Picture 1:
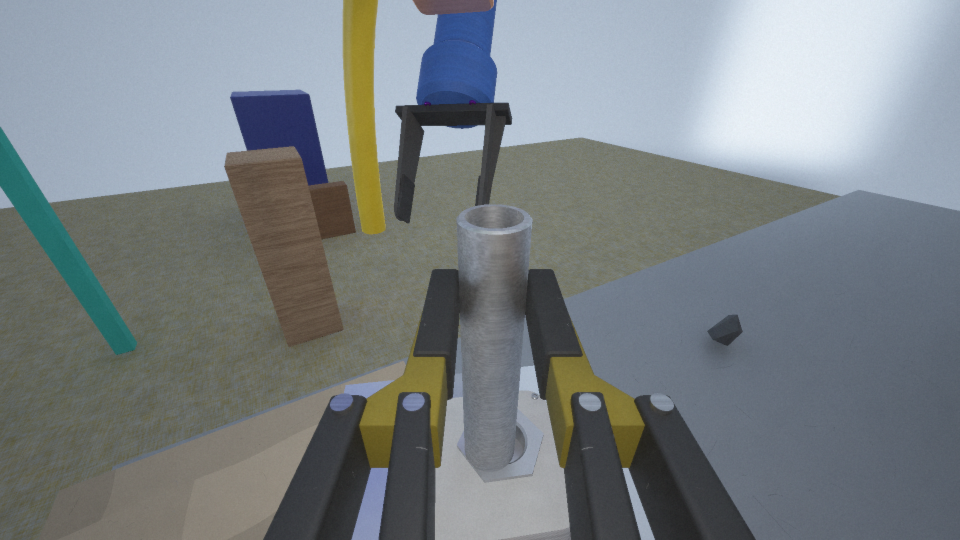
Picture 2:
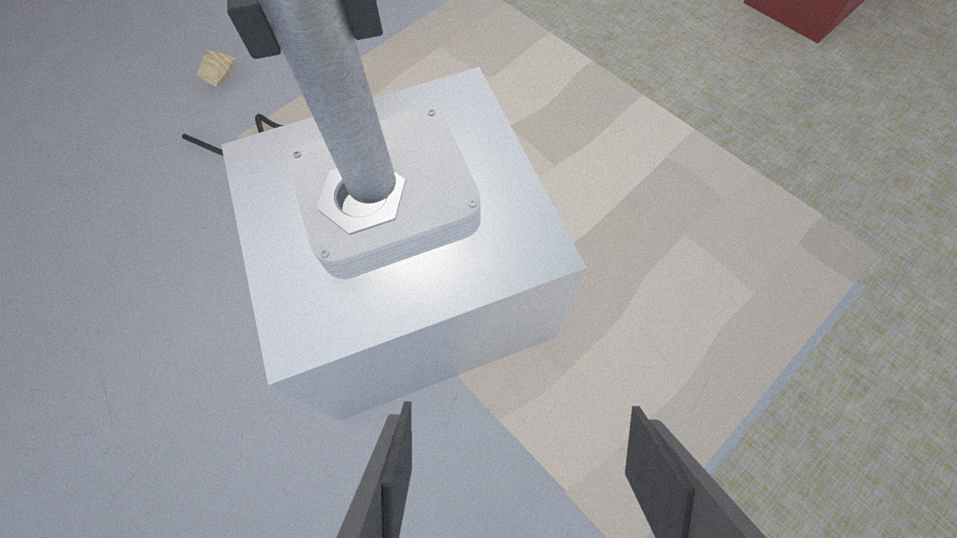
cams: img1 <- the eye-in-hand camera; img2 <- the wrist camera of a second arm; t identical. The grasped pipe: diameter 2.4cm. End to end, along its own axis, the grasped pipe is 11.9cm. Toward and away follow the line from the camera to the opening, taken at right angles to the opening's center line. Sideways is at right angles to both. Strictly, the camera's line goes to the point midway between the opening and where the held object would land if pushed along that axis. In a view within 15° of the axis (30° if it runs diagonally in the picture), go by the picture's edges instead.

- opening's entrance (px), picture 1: (500, 438)
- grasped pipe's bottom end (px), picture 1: (489, 447)
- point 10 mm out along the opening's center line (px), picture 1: (501, 425)
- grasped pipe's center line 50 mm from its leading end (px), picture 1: (491, 372)
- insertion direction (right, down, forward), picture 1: [0.00, 0.86, 0.50]
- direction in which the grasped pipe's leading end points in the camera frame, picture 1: [0.00, 0.86, 0.50]
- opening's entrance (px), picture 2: (361, 193)
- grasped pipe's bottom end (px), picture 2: (371, 182)
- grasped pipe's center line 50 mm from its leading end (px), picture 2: (342, 107)
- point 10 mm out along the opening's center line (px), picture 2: (355, 181)
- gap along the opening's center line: 0.3 mm
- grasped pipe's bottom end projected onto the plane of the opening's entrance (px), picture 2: (371, 183)
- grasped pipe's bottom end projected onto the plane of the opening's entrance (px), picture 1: (489, 447)
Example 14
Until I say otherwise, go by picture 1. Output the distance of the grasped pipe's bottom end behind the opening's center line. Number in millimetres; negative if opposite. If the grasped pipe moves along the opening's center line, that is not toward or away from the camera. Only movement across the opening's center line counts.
-5.0
